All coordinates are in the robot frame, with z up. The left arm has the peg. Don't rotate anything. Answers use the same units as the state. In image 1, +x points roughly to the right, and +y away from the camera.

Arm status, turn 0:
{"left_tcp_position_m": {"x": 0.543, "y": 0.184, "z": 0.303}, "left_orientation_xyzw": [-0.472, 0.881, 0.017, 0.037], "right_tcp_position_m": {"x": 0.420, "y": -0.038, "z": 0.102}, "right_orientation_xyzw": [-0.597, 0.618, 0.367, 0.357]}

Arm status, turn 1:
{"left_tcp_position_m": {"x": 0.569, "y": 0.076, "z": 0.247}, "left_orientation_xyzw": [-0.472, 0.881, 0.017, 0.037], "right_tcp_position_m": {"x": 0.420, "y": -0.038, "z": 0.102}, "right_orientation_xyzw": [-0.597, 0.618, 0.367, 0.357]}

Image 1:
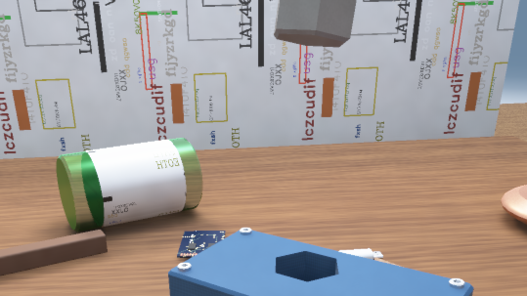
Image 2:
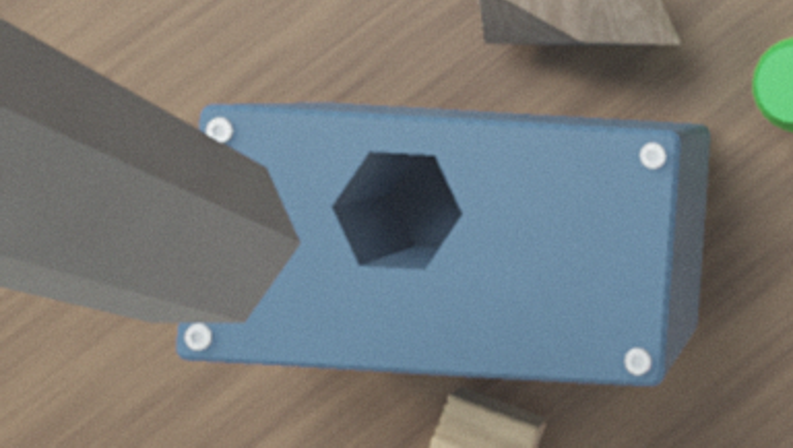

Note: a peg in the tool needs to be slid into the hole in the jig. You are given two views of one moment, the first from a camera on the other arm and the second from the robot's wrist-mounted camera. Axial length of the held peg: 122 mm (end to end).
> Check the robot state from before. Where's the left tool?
{"x": 0.569, "y": 0.076, "z": 0.247}
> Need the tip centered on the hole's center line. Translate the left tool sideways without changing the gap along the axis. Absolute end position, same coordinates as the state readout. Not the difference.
{"x": 0.571, "y": 0.073, "z": 0.247}
